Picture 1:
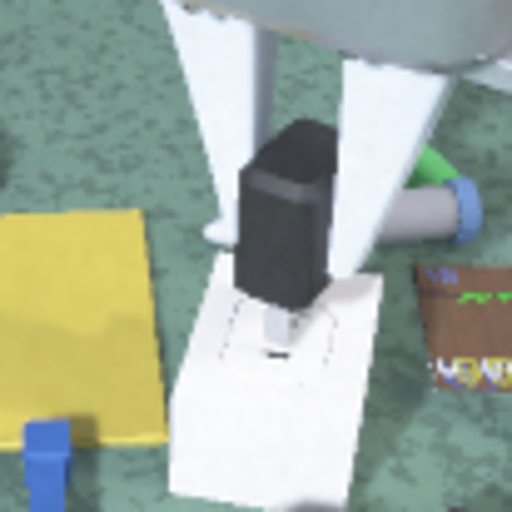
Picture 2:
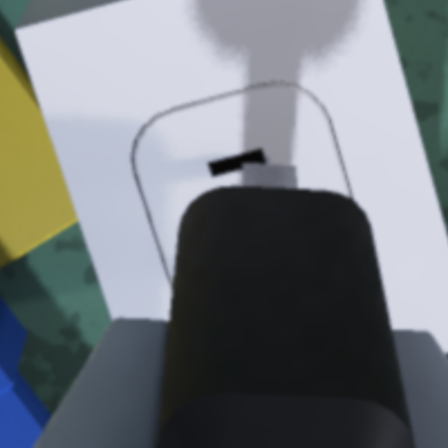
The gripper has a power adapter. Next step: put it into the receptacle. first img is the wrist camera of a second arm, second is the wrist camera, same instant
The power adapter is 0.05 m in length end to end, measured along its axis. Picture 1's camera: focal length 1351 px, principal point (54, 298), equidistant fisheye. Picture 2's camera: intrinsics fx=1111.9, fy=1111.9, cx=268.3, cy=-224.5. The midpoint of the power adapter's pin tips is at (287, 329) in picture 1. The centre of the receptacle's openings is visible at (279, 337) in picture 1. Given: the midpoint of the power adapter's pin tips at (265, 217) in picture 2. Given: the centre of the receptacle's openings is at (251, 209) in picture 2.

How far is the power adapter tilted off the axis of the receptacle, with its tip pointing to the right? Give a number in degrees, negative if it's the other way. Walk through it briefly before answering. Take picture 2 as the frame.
Tip at (265, 217)
30 mm back along its center line: (272, 401)
If it were straight, that would be at (272, 400)
The difference has a component of 0.2 px to the left
At about 10.8 px/mm, that's 0.2 / 10.8 = 0.0 mm
Its rear end leans asin(0.0 / 30) = 0° that way
Answer: 0

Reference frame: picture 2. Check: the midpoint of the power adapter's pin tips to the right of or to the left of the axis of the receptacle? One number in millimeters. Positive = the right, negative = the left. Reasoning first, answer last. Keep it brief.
Tip at (265, 217), receptacle at (251, 209)
Gap along the axis ≈ 2.8 mm
Pushed straight in, it lands at (265, 204)
Its miss has a component of 14.4 px to the right
Scale that way ≈ 8.22 px/mm
Offset = 14.4 / 8.22 = 1.8 mm
Answer: 1.8

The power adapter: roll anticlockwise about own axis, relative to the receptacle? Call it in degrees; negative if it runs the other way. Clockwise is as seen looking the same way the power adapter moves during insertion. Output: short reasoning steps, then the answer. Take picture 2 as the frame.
Across its tip, its midline runs from (239, 216) to (292, 219)
Matched to the receptacle, that would run from (240, 224) to (291, 211)
So it's rolled about 19° clockwise
Answer: -19

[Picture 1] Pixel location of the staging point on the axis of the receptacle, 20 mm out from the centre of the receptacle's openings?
(285, 271)

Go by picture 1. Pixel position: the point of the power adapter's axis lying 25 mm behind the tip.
(295, 244)

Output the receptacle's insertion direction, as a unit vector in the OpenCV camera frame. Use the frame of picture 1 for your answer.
[0.03, 0.78, 0.63]

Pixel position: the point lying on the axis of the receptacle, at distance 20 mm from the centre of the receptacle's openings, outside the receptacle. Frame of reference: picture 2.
(252, 316)

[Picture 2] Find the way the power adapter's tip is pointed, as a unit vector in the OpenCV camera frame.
[-0.02, -0.17, 0.98]

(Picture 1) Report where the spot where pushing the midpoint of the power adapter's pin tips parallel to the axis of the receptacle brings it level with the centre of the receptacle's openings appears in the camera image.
(287, 338)
